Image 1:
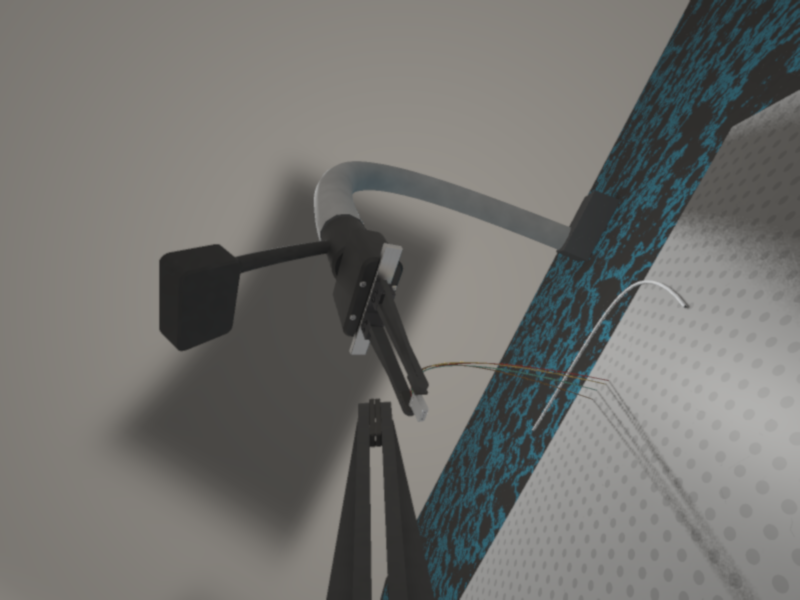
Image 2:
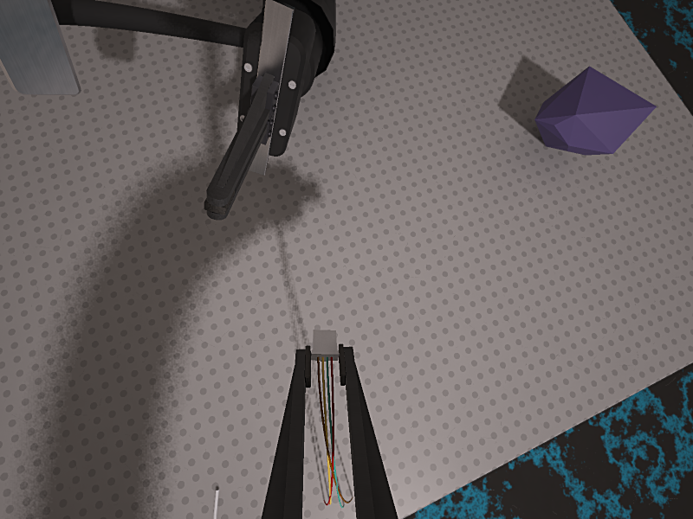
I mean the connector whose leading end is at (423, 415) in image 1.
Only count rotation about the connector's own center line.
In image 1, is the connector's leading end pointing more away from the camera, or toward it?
Toward

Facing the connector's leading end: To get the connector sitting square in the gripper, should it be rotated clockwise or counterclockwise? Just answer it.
Clockwise

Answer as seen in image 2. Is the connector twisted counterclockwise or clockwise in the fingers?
Clockwise

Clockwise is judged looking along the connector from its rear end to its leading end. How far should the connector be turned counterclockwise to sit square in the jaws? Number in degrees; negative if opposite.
7

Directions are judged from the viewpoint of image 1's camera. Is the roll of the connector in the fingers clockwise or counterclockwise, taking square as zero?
Counterclockwise
